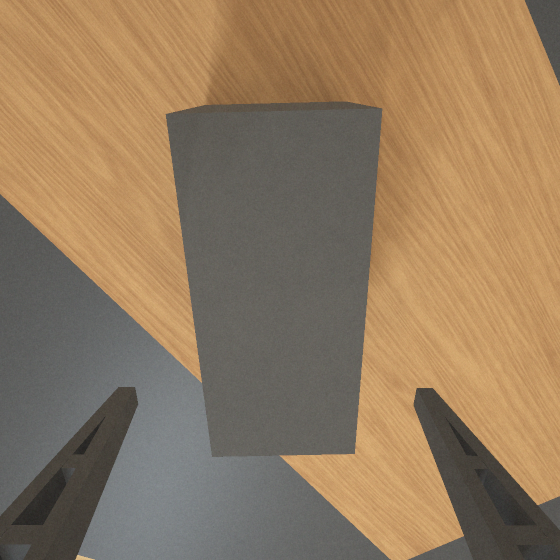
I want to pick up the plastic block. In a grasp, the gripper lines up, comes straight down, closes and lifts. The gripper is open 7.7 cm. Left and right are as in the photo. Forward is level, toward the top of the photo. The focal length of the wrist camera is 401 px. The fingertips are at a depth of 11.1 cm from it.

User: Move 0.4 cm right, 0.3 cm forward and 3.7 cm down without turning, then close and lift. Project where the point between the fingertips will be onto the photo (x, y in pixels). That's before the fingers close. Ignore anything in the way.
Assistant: (287, 317)

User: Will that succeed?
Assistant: No

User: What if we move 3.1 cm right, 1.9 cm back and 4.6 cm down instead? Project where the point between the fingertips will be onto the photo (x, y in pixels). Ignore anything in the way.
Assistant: (355, 353)

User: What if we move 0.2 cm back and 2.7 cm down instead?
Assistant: (276, 346)
